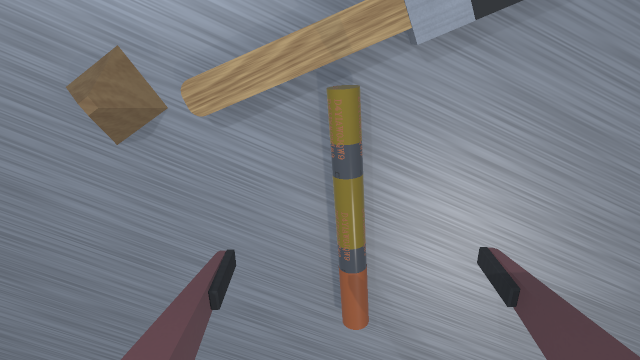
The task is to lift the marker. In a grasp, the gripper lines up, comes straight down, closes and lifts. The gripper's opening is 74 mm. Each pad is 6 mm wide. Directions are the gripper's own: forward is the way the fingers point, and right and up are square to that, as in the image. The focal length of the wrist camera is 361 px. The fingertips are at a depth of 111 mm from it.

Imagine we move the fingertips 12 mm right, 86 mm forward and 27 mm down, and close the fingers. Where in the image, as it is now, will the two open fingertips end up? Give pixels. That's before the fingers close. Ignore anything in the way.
(296, 210) and (430, 209)

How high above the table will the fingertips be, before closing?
3 mm

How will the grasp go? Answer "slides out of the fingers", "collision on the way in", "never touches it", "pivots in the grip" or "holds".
holds
